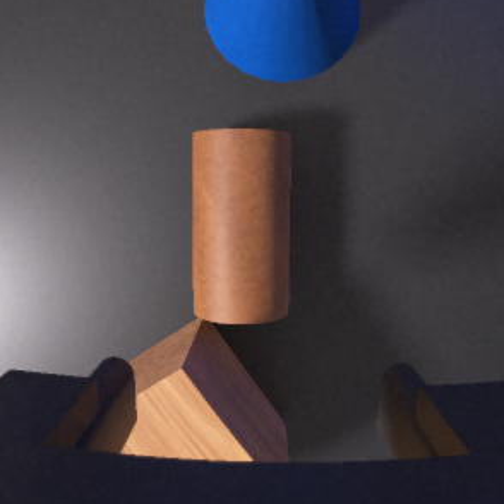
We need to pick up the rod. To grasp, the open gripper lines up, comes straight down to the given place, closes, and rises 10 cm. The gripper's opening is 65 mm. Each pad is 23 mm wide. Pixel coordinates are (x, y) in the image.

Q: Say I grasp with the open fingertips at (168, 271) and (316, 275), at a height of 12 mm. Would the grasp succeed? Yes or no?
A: Yes
